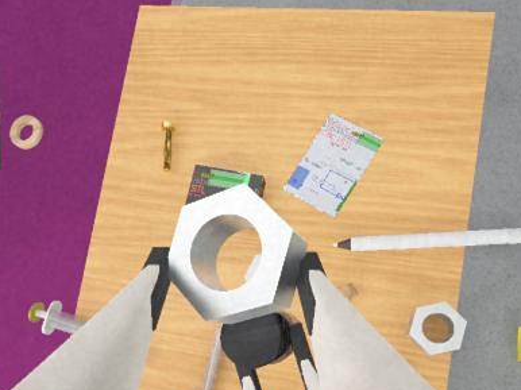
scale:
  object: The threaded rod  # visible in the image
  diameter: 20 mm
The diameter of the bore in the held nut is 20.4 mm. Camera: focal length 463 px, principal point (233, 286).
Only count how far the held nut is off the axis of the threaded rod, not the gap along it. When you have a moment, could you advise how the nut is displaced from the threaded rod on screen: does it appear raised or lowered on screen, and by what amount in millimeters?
Raised, 21 mm
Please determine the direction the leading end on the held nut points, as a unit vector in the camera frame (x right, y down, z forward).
[0.38, 0.12, 0.92]
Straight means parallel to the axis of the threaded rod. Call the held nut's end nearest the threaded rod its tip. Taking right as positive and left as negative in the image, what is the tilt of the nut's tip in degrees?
12°
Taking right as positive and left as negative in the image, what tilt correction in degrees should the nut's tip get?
-12°
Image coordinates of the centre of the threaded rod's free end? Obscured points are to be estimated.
(250, 336)
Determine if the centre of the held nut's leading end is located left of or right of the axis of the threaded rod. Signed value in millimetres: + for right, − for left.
1
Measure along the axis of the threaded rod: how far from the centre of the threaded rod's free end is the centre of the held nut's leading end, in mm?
Hard to tell when looking along the axis: roughly 3 to 18 mm. A look from the side would settle it.
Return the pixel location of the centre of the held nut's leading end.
(248, 263)
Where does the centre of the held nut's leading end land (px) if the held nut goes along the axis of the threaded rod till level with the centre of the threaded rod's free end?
(252, 266)
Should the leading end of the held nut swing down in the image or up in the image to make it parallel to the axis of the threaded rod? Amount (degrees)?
up, 2°
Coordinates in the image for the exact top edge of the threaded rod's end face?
(250, 307)
